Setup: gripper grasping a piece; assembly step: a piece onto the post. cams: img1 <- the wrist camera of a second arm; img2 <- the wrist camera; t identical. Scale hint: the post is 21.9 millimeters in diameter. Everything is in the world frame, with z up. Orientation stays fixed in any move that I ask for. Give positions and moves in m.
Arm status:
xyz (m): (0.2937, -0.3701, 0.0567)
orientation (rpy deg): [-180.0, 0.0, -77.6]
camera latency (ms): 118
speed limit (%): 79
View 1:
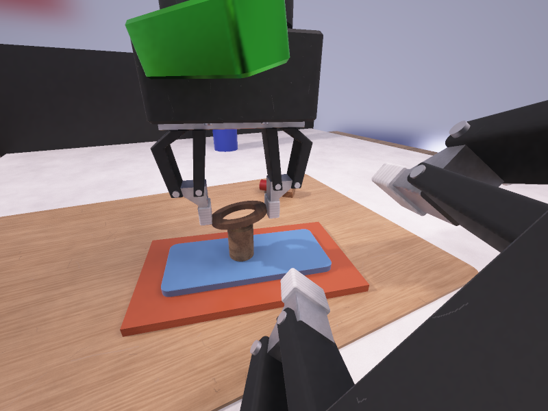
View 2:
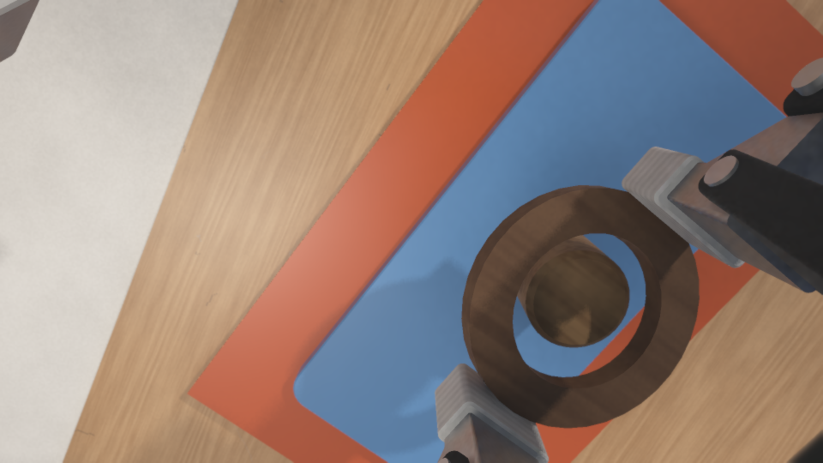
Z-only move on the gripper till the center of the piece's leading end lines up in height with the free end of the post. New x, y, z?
(0.2937, -0.3701, 0.0466)

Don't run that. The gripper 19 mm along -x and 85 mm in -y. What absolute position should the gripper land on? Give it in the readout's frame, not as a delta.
(0.2747, -0.4551, 0.0567)
